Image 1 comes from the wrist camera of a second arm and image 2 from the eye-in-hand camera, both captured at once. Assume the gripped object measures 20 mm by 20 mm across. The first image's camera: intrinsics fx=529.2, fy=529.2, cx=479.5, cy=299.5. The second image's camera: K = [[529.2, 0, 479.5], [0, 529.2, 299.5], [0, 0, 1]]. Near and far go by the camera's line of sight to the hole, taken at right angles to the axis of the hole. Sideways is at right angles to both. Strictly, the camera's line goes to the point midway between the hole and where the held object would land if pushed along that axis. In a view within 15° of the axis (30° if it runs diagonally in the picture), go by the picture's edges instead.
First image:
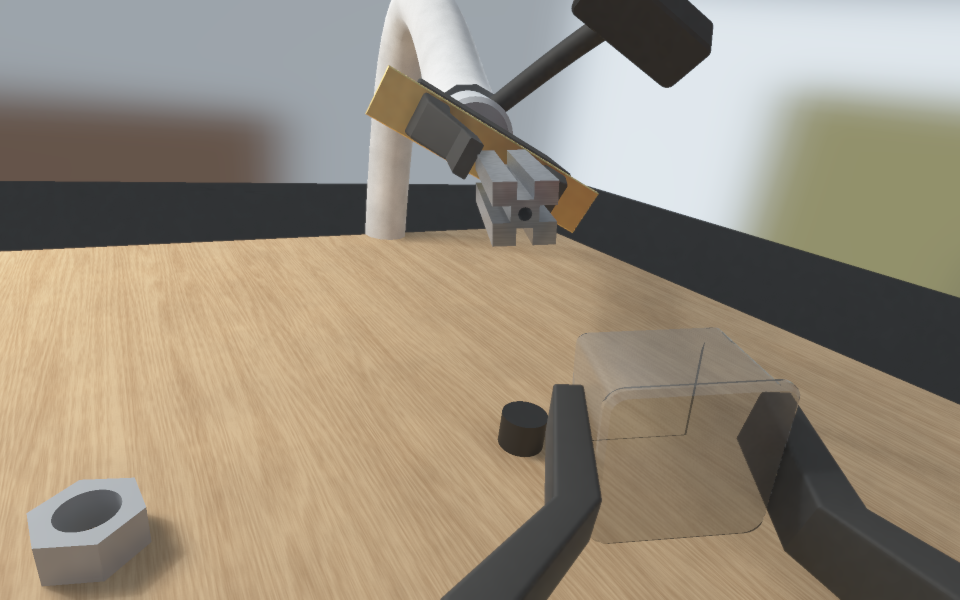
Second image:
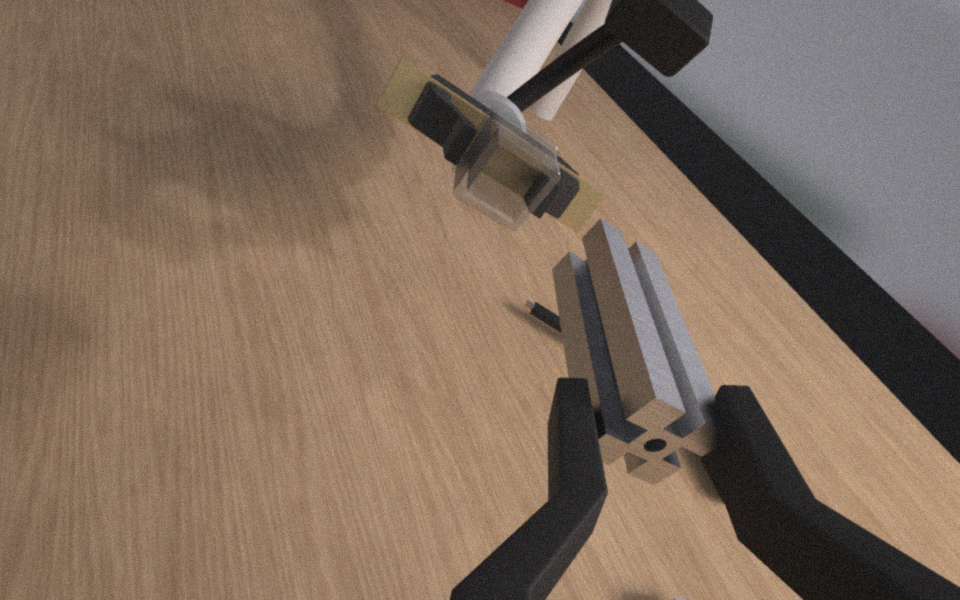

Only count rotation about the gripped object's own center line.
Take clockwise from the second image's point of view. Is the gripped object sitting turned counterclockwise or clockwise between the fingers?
Clockwise
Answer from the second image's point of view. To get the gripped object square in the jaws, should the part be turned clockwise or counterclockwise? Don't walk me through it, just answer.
Counterclockwise
